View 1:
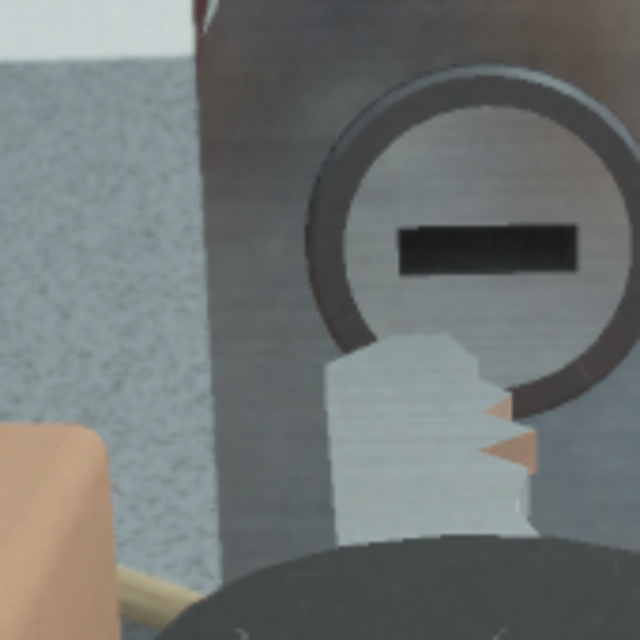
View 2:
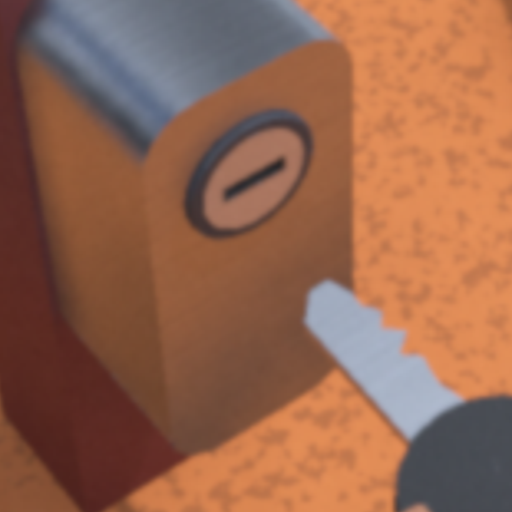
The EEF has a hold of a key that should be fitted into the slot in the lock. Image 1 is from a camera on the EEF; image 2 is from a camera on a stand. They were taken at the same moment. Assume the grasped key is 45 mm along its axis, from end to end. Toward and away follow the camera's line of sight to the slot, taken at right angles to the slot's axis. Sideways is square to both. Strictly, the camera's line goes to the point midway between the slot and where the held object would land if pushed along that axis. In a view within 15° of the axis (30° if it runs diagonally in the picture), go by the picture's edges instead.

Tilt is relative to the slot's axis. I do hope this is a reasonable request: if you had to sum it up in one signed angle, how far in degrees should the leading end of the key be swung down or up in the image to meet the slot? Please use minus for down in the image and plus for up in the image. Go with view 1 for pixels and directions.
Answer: -8.1°
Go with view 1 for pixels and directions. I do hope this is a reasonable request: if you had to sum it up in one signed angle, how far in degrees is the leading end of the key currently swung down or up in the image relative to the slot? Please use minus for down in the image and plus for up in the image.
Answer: +8.1°
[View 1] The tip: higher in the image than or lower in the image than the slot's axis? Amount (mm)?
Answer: 0 mm
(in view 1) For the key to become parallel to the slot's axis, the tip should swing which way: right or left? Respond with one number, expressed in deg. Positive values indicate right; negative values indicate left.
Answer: 1.3
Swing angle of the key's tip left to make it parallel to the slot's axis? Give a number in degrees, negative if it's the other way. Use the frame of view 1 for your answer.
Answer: -1.3
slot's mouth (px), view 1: (488, 249)
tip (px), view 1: (419, 355)
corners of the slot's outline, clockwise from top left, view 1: (397, 227), (578, 223), (578, 272), (398, 276)
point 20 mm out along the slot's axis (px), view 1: (512, 354)
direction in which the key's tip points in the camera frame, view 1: [-0.11, -0.49, 0.86]
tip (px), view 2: (318, 290)
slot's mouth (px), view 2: (254, 179)
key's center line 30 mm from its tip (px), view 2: (491, 481)
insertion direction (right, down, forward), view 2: [-0.60, -0.57, 0.56]
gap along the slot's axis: 18 mm
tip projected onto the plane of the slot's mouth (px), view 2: (226, 197)
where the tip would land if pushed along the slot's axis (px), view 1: (407, 260)
